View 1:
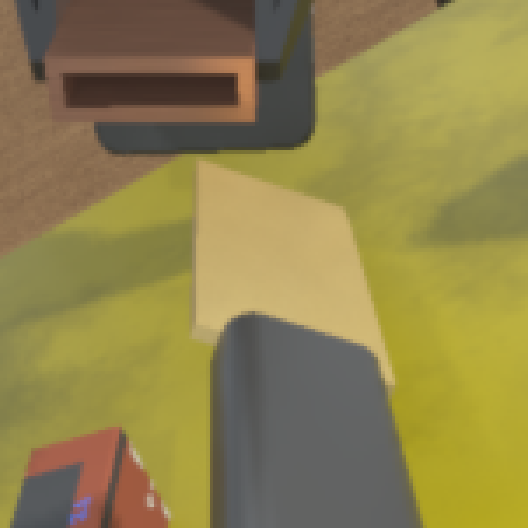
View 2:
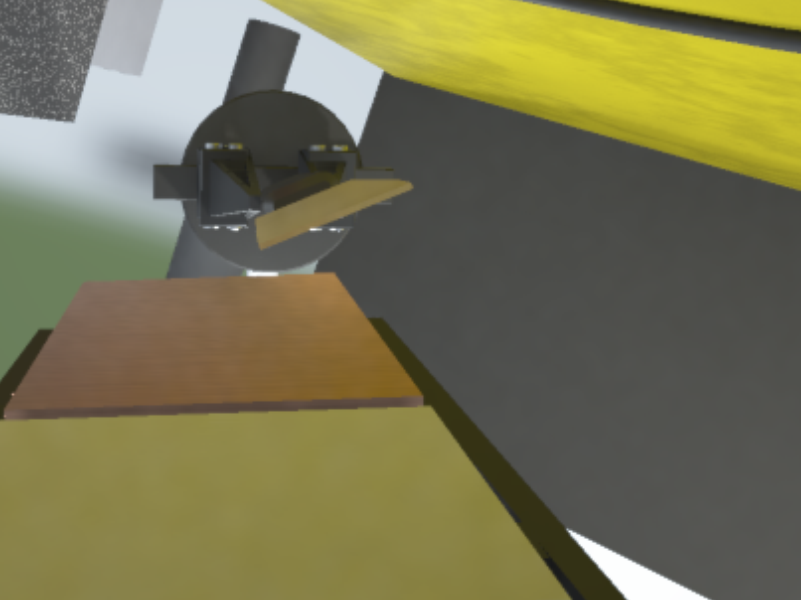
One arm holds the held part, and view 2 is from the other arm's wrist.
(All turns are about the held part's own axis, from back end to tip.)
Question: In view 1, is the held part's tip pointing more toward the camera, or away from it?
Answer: Away
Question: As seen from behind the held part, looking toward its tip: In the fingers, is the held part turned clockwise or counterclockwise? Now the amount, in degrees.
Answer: 23.4° clockwise
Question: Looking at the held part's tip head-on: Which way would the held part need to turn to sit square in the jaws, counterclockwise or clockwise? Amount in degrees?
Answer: 23.4° clockwise
